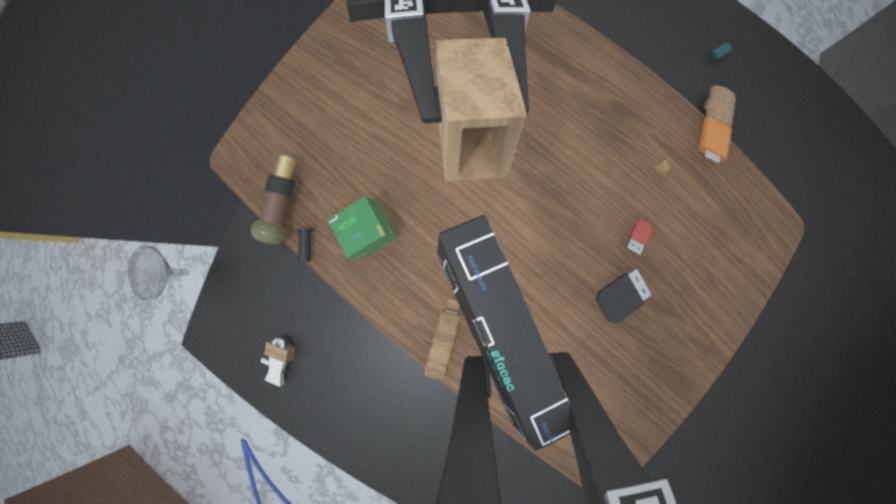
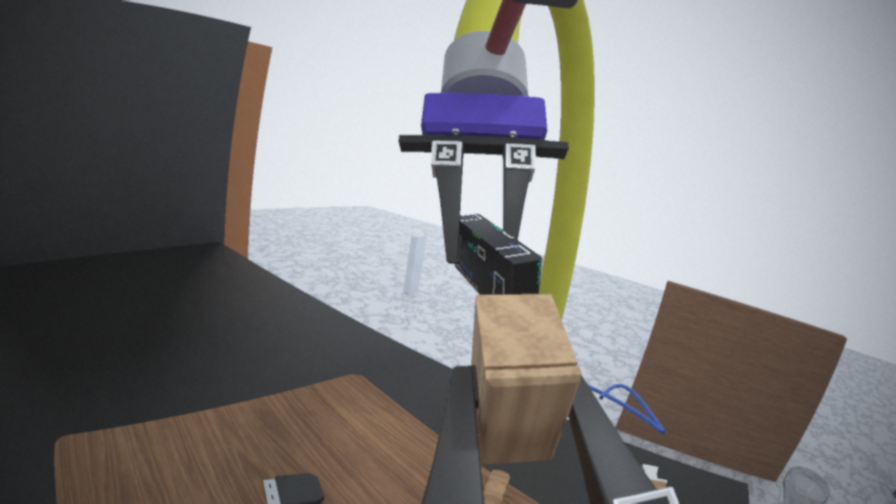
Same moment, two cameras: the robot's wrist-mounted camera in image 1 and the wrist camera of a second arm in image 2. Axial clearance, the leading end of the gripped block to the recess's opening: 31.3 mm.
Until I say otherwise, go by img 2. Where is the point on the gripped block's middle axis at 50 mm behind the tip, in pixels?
(480, 252)
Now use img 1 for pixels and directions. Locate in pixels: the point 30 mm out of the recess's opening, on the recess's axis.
(494, 228)
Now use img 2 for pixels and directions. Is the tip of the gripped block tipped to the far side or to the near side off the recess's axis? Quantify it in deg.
near side, 1°
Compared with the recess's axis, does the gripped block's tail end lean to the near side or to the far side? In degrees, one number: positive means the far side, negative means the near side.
1
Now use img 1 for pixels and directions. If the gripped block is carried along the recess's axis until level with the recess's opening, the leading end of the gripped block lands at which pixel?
(447, 155)
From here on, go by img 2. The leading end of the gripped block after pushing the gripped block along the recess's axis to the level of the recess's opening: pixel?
(540, 340)
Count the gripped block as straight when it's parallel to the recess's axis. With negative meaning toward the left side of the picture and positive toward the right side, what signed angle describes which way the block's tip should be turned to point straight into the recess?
-19°
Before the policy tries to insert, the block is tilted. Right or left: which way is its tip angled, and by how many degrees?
Right, 19 degrees
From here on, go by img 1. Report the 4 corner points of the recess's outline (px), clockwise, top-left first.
(461, 128), (509, 125), (497, 172), (458, 175)
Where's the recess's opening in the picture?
(481, 152)
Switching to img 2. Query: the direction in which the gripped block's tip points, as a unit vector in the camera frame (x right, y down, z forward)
[0.32, 0.35, -0.88]
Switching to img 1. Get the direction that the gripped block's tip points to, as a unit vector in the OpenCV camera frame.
[-0.40, -0.90, 0.16]
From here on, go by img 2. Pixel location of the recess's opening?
(507, 341)
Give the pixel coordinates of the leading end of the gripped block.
(525, 293)
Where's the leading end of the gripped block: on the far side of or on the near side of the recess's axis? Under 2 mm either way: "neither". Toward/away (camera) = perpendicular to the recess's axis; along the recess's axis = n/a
far side
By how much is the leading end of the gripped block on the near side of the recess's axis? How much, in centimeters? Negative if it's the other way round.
-0.41
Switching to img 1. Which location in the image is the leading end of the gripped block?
(457, 235)
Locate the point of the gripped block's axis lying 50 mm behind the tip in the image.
(519, 373)
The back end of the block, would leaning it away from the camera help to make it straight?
No
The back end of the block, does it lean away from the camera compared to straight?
Yes
